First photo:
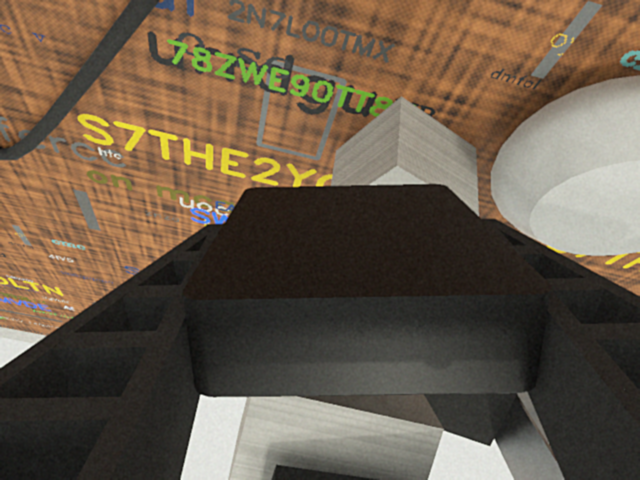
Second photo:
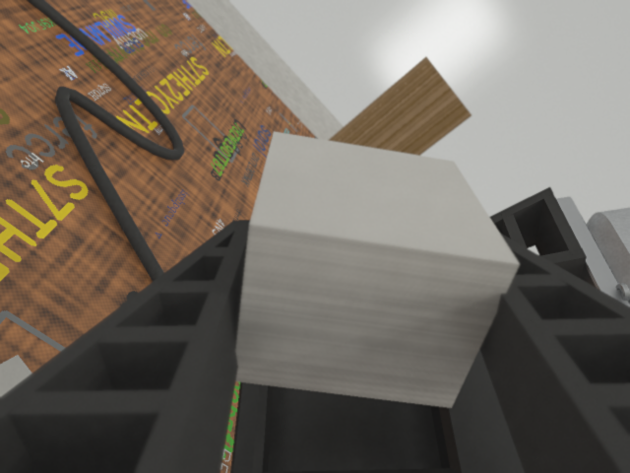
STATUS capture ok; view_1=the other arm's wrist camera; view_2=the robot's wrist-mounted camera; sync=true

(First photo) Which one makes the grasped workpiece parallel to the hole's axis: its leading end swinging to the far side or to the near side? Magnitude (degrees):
Near side, 13 degrees
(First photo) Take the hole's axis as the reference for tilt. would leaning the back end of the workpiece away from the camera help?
yes
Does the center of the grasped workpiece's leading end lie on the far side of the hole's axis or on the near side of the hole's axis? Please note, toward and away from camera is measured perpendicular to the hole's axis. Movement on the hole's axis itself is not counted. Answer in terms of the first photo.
Far side
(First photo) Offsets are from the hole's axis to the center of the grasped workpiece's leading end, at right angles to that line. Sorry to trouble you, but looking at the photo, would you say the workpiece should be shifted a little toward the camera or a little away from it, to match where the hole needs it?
toward
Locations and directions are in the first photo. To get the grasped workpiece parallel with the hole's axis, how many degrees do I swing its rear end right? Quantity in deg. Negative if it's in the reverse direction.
15
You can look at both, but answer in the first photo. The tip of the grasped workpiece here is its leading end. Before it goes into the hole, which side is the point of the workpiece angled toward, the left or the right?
It's angled toward the right.
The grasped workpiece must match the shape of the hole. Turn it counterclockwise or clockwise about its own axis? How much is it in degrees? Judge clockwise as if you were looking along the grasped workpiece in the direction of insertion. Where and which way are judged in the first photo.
Counterclockwise, 2 degrees
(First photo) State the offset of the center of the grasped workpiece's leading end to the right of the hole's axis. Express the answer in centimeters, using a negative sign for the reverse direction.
-0.3
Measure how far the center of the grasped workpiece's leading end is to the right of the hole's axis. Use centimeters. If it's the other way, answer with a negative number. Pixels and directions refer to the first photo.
-0.3
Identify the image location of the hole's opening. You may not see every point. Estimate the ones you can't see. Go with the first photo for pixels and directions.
x=352, y=288
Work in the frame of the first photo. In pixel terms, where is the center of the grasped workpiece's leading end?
x=341, y=368
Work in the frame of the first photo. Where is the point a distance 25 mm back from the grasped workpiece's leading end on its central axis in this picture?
x=317, y=453
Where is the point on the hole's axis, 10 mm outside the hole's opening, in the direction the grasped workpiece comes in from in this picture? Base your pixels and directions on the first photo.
x=352, y=324
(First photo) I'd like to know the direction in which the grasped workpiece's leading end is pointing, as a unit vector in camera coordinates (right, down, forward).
[0.25, -0.96, -0.13]
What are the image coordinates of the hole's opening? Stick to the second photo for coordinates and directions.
x=350, y=378
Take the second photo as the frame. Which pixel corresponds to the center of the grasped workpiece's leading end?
x=340, y=320
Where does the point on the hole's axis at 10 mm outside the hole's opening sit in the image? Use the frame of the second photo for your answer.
x=350, y=360
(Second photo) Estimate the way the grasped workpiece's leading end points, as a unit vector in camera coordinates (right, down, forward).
[-0.16, 0.84, 0.51]
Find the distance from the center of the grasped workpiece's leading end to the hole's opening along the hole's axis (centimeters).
2.4 cm
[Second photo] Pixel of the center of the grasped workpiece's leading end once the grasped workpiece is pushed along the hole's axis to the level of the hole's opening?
x=340, y=369
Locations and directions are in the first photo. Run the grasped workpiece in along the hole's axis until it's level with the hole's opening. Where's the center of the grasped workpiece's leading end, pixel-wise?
x=340, y=284
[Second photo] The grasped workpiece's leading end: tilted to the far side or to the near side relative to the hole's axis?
Near side
